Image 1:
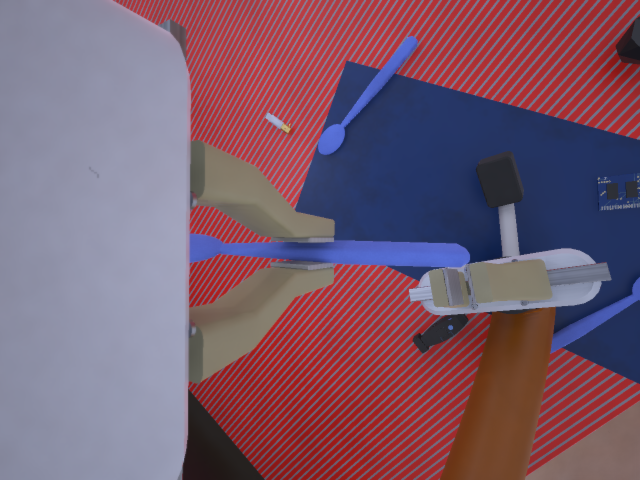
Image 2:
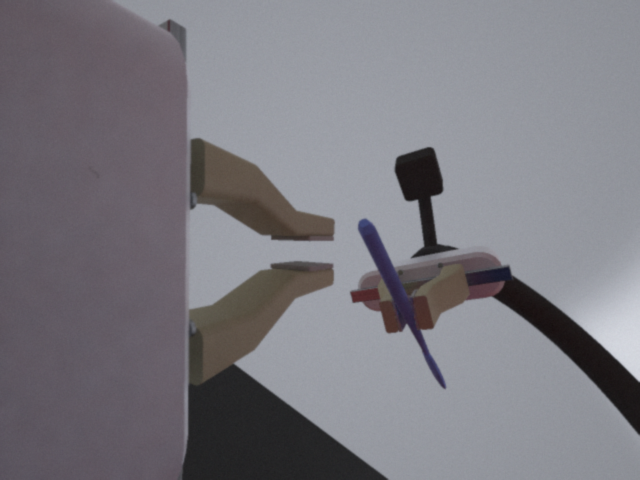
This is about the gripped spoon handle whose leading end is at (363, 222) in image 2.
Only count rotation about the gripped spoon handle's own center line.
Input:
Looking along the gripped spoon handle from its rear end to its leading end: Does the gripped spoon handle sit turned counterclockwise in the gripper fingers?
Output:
No

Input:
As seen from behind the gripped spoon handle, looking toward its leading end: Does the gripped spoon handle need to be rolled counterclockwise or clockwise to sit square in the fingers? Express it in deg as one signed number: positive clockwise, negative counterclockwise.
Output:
-27.1

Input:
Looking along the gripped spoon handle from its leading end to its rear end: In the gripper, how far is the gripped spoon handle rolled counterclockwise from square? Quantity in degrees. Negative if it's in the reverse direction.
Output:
27.1

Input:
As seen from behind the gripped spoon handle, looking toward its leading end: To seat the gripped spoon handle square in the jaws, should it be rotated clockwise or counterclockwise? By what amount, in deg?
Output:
27.1 deg counterclockwise
